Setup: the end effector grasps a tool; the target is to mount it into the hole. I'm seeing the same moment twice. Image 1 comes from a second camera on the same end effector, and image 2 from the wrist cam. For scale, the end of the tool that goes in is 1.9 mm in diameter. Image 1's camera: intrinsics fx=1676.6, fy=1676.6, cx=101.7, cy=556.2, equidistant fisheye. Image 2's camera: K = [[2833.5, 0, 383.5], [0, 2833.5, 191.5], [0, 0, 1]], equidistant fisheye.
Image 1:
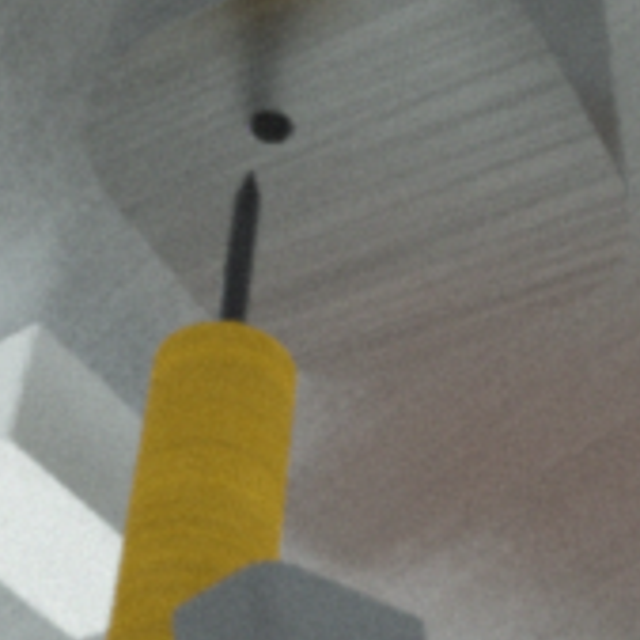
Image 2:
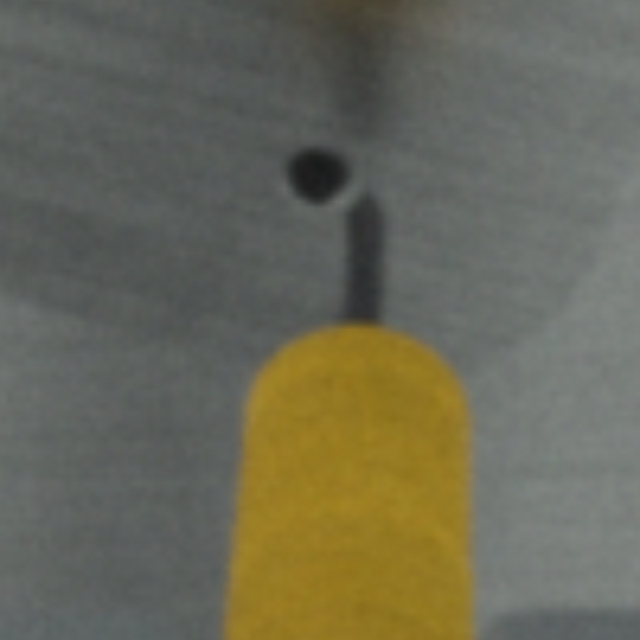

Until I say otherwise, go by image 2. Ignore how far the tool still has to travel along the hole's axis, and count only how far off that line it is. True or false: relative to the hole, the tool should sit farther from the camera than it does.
True

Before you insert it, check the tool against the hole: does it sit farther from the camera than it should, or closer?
Closer
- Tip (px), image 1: (251, 172)
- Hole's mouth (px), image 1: (271, 129)
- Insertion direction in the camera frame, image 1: [0.14, -0.79, 0.59]
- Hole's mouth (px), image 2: (317, 178)
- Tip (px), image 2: (367, 190)
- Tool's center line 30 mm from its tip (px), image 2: (350, 586)
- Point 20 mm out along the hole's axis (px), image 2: (299, 416)
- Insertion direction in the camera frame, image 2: [0.02, -0.48, 0.88]
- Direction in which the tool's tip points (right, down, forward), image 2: [0.02, -0.48, 0.88]
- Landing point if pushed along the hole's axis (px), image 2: (368, 168)
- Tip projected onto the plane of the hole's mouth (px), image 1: (253, 152)
